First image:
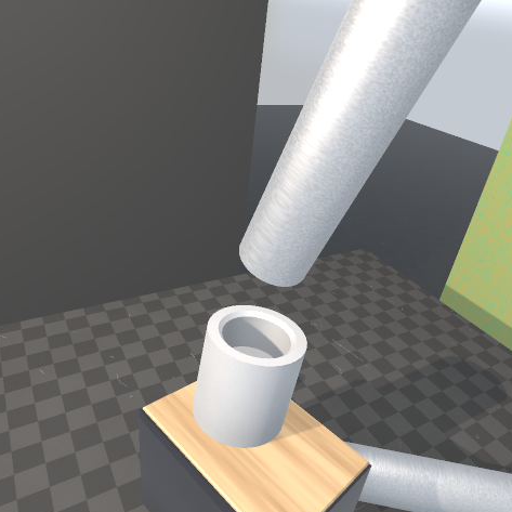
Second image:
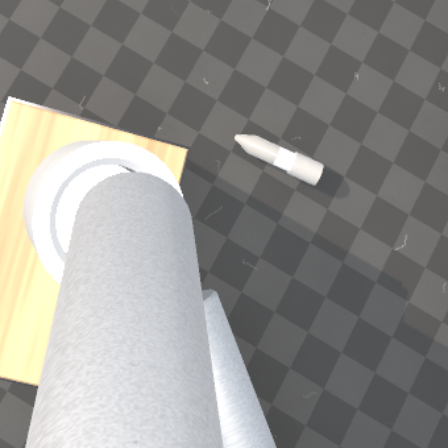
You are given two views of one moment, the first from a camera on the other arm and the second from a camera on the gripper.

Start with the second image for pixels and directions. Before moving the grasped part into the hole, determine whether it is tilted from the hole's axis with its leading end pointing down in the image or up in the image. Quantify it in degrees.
Up, 16.5°

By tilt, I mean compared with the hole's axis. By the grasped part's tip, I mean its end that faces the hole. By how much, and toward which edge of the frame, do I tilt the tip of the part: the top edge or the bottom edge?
16.5° toward the bottom edge

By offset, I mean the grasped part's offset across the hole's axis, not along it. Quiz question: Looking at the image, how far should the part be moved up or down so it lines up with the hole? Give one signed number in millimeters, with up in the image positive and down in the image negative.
-1.2 mm

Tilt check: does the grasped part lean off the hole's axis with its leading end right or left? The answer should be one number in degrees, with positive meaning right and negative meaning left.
10.8

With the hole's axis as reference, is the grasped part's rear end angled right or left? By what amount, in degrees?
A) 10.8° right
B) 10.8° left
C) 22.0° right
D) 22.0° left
B
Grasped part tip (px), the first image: (273, 258)
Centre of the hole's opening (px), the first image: (257, 332)
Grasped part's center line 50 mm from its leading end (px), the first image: (328, 157)
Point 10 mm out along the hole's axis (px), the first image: (262, 313)
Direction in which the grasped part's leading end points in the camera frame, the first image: [-0.36, 0.68, 0.64]
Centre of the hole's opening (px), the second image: (110, 220)
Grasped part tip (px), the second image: (133, 229)
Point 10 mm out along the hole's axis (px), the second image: (116, 223)
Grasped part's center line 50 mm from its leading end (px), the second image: (129, 334)
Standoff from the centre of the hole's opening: 36.3 mm
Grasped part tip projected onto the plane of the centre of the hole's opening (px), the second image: (110, 215)
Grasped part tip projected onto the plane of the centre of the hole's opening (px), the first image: (255, 331)
